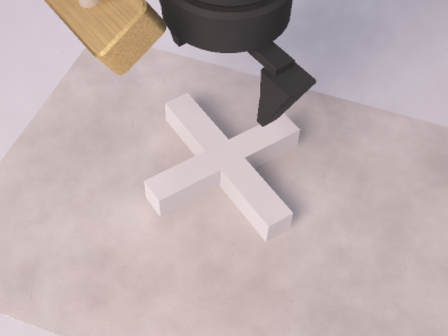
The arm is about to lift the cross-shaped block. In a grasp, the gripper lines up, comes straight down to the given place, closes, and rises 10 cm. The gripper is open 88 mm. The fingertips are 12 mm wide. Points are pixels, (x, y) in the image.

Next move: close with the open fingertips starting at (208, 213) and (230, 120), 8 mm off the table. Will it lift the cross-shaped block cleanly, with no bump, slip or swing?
Yes
